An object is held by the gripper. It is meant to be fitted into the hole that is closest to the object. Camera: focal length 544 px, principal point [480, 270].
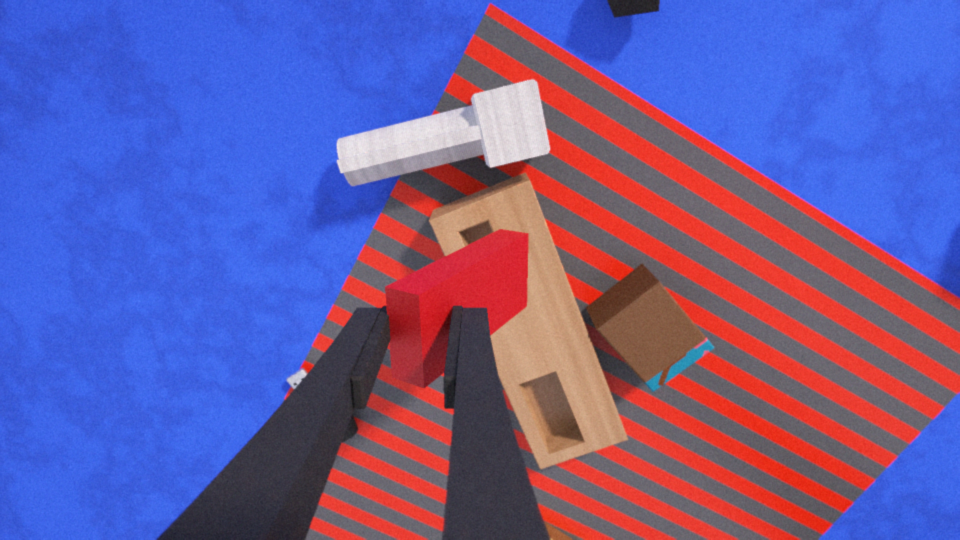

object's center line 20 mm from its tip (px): [475, 292]
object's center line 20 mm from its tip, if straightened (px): [518, 293]
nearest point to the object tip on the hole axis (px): [487, 288]
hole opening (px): [486, 258]
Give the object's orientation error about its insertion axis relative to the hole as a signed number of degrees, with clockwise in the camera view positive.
22°
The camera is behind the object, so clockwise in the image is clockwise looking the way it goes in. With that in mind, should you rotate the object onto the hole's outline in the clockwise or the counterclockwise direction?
Rotate it in the counterclockwise direction.
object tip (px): [513, 268]
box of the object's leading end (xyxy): [500, 228, 528, 306]
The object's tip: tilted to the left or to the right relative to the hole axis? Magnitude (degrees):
right, 32 degrees
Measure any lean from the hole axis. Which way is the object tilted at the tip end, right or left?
Right
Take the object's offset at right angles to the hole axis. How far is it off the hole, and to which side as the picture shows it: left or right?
7.7 mm to the right
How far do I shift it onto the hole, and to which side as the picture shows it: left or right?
7.7 mm to the left
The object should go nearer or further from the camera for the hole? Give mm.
Further, 4.9 mm.
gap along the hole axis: 28.3 mm
